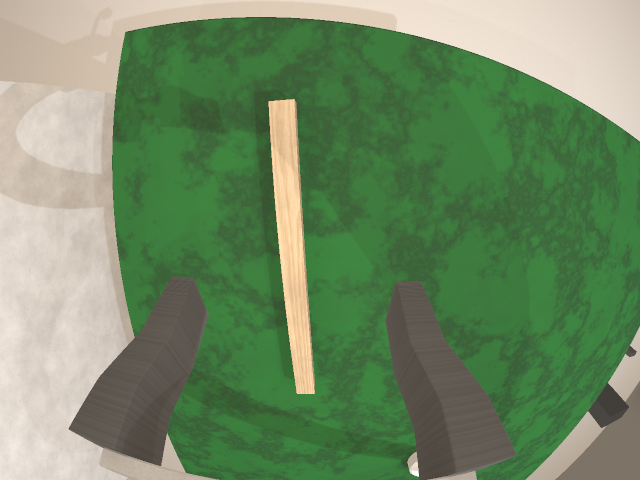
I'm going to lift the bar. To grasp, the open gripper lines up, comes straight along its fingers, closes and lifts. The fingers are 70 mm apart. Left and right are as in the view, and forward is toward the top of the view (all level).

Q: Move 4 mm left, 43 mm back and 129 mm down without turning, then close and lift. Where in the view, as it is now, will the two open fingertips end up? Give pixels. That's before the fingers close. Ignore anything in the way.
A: (261, 267) and (346, 268)

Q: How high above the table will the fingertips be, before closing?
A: 11 mm

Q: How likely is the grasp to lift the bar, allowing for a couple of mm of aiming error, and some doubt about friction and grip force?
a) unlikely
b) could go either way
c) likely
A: c

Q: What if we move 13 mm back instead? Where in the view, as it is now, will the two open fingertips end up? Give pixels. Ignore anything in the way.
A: (207, 325) and (386, 330)

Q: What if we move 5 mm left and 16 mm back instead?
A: (197, 332) and (372, 338)

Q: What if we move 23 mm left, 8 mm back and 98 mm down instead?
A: (224, 237) and (323, 238)

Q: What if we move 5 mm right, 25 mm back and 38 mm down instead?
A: (243, 304) and (378, 307)
